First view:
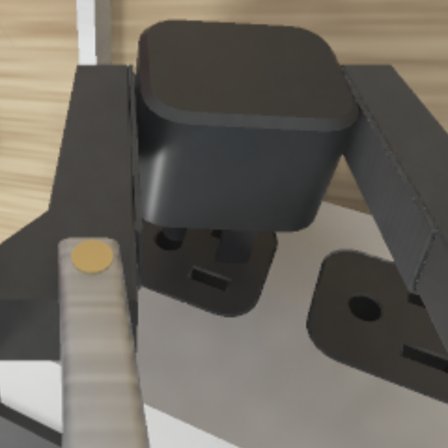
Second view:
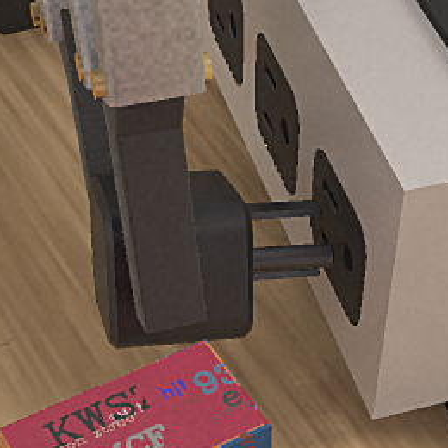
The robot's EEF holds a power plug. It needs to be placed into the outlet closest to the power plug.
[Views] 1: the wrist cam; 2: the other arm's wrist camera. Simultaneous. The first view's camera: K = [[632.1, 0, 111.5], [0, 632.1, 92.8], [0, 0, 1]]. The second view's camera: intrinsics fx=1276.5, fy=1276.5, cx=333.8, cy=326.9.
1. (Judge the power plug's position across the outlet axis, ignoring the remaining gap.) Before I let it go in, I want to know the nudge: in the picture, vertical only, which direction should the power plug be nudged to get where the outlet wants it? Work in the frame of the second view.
Up

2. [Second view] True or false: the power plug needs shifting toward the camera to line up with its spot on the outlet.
True

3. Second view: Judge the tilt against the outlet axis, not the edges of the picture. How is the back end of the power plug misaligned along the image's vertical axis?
Tilted up

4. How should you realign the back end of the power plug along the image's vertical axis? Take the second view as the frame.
Tilt it down
